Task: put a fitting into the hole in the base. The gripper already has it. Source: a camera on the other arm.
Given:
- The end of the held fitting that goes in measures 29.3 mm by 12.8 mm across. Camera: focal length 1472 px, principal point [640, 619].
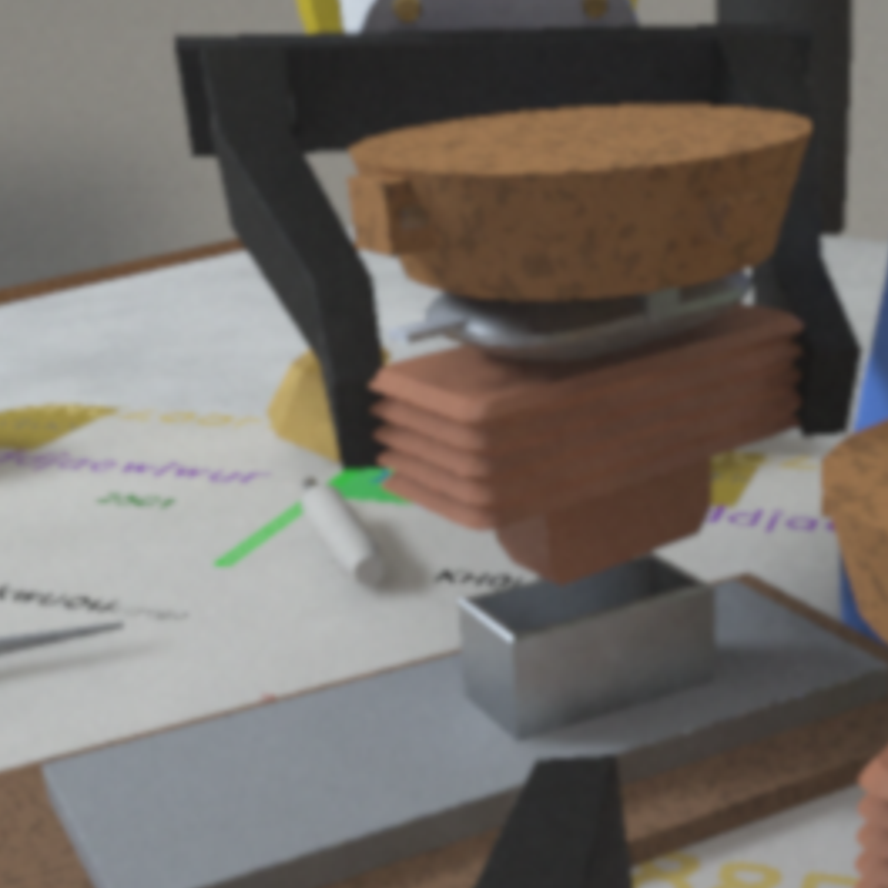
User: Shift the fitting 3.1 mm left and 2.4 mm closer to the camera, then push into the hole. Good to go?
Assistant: Not yet. Tilt the fitting's tail end 2 degrees right, pivoting on its tip. Twist it 7 degrees clockwise, as seen from its tail end. Then make that move, and slide it straight in.

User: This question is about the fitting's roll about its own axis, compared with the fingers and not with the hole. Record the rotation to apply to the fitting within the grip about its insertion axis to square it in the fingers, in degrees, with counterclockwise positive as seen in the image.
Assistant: -28°

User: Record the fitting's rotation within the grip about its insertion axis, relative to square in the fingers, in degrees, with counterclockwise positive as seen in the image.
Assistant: +28°

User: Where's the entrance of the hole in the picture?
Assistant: [587, 591]

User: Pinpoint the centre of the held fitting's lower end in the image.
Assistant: [607, 548]

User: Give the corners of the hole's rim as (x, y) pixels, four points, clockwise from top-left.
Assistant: [473, 599], [649, 555], [699, 584], [517, 632]

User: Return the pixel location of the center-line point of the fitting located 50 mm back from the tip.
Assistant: [583, 189]

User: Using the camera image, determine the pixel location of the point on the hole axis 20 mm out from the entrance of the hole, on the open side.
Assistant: [583, 458]

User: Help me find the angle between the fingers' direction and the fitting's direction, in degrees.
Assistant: 72 degrees

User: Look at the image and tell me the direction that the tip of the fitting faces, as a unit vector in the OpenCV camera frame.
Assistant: [0.05, 0.90, 0.43]

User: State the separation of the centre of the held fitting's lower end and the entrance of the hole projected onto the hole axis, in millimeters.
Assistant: 5.6 mm
